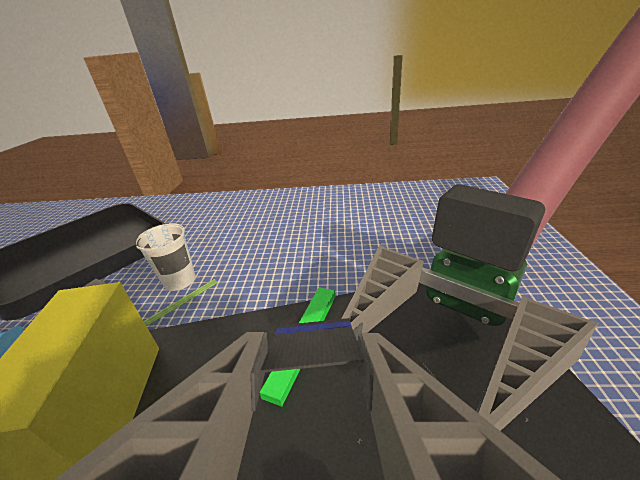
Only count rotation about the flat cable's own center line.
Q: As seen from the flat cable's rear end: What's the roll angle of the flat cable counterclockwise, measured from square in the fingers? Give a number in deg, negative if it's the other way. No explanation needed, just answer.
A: 7
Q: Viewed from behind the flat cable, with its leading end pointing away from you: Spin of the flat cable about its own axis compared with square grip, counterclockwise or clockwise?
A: Counterclockwise
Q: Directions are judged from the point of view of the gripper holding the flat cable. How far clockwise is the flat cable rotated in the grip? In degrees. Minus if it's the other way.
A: -7
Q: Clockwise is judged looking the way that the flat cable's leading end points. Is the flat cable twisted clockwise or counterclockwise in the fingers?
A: Counterclockwise
